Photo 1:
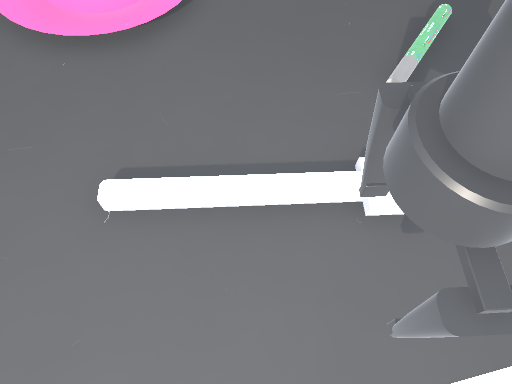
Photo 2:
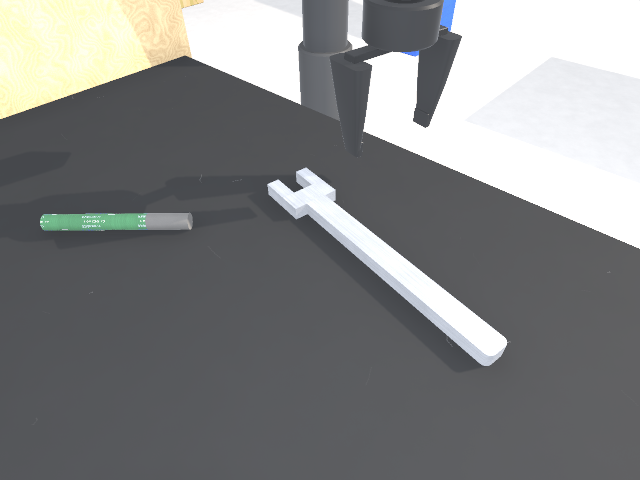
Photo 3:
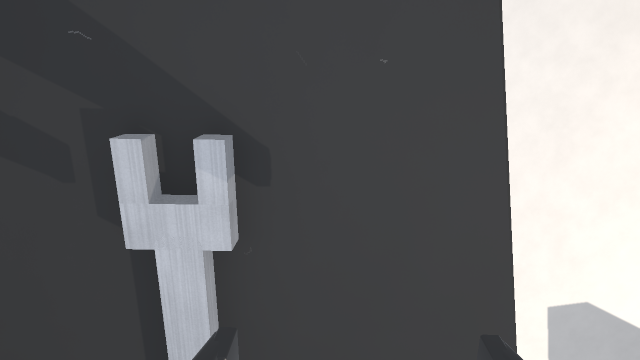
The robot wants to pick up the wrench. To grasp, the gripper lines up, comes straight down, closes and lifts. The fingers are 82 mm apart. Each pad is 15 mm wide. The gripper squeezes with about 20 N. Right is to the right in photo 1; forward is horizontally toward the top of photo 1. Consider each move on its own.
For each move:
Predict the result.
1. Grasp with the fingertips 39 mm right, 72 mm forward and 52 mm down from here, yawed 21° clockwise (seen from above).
It swings in the fingers, since they grip too far from its center of mass.
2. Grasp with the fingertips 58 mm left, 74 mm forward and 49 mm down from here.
It's held firmly, and lifts cleanly.
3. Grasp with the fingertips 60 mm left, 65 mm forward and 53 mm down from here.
It's held firmly, and lifts cleanly.
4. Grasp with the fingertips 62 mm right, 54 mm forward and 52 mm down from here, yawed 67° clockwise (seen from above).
A finger catches its edge, and pushes it aside.
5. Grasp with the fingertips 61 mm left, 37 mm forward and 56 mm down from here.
A finger hits the wrench on the way in.
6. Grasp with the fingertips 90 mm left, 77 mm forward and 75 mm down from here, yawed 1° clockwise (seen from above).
A finger hits the table on the way in.
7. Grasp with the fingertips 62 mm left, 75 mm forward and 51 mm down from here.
It's held firmly, and lifts cleanly.
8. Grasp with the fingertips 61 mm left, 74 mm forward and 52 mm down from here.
It's held firmly, and lifts cleanly.
